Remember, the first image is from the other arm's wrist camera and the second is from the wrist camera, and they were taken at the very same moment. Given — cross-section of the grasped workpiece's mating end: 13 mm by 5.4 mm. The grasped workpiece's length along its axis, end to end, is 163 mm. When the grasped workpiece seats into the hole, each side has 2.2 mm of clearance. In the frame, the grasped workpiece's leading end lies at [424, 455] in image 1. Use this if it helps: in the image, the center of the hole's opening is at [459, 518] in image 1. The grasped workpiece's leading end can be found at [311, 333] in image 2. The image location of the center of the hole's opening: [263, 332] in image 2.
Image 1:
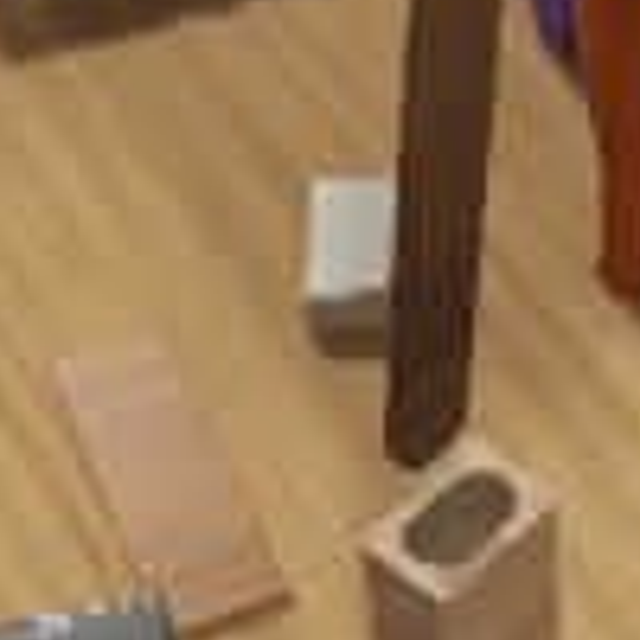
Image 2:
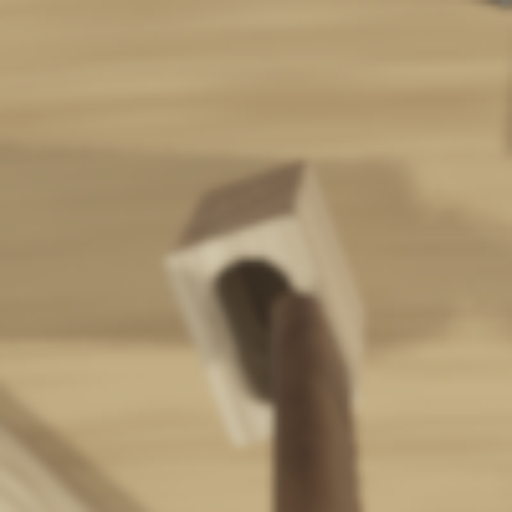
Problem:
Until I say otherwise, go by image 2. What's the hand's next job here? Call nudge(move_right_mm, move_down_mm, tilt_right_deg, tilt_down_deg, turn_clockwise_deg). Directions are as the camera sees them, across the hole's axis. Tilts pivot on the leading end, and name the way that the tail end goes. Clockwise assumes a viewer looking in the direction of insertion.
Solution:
nudge(-5.4, 1.8, -3, -8, 1)
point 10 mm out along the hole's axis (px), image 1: [456, 469]
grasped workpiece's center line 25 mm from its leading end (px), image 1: [434, 304]
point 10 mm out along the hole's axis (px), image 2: [258, 354]
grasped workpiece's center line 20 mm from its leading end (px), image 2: [314, 408]
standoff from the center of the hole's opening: 8.2 mm
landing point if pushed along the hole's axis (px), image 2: [313, 316]
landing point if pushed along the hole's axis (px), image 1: [427, 495]
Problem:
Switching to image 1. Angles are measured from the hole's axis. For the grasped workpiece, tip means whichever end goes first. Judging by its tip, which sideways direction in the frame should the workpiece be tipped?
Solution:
Right
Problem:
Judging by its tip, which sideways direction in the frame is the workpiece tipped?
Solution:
Left
